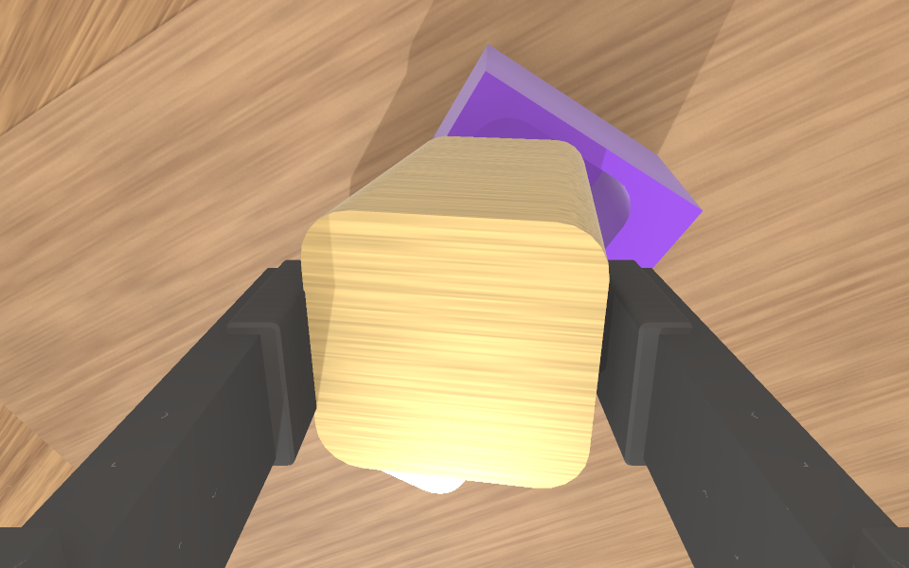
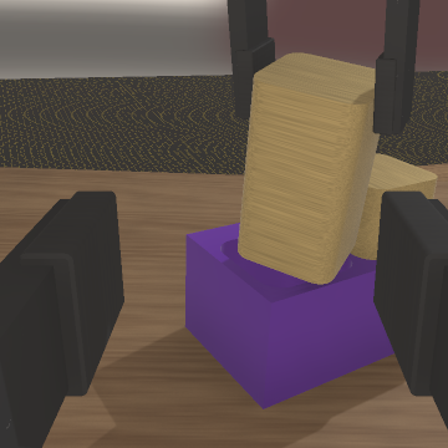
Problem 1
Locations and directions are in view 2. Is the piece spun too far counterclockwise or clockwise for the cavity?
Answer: Counterclockwise

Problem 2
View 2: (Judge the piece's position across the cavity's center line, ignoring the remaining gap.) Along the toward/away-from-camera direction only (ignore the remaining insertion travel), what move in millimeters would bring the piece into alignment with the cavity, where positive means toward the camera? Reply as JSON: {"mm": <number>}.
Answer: {"mm": -7}

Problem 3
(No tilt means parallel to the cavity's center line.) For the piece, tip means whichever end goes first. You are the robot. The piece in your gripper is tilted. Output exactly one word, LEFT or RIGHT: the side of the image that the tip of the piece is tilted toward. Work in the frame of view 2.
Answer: LEFT

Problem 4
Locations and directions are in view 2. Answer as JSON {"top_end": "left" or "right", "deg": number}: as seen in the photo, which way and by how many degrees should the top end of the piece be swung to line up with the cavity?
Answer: {"top_end": "left", "deg": 3}

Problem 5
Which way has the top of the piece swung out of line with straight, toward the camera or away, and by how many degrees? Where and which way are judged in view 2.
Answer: Toward the camera, 9°

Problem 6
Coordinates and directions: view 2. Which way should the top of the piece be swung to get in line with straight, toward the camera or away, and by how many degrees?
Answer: Away from the camera, 9°

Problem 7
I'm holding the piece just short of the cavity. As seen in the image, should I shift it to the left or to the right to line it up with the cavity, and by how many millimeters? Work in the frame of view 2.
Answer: To the left, 5 mm
